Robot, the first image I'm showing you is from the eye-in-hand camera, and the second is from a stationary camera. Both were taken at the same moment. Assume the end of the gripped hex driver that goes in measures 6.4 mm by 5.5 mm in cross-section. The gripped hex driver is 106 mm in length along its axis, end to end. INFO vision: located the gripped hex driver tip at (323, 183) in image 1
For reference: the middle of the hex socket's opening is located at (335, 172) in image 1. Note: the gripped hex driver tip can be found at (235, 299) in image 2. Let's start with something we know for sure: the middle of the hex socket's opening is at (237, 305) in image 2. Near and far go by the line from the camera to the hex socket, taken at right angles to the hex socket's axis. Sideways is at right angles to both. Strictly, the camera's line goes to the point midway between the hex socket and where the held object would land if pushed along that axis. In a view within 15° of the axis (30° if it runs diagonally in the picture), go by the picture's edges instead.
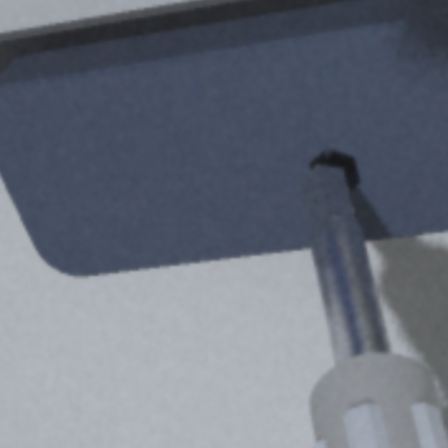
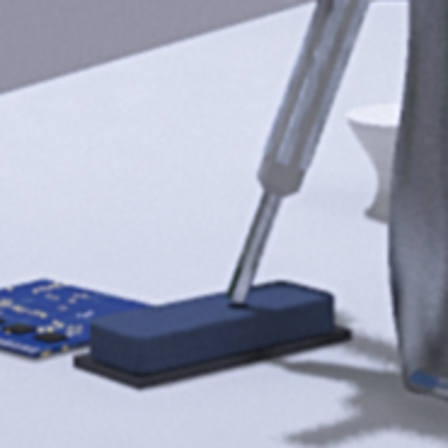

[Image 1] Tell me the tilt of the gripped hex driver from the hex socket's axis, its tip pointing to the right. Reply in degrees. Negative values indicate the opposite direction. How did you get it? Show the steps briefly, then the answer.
Tip at (323, 183)
30 mm back along its center line: (363, 358)
If it were straight, that would be at (273, 320)
The difference has a component of 99.1 px to the right
At about 9.62 px/mm, that's 99.1 / 9.62 = 10.3 mm
Its tail end leans asin(10.3 / 30) = 20° that way, so its tip points to the left
Answer: -20
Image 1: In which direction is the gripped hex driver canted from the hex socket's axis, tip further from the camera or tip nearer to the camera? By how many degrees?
3 degrees nearer
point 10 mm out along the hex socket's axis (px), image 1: (320, 212)
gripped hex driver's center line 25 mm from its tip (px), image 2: (264, 218)
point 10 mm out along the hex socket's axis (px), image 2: (237, 270)
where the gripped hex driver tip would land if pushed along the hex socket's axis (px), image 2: (235, 306)
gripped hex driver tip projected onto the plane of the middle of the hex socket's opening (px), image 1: (326, 176)
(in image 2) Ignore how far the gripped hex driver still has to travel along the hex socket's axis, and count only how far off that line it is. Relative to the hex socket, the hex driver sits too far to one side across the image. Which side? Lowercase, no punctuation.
left
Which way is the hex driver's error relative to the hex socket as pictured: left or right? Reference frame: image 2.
Left
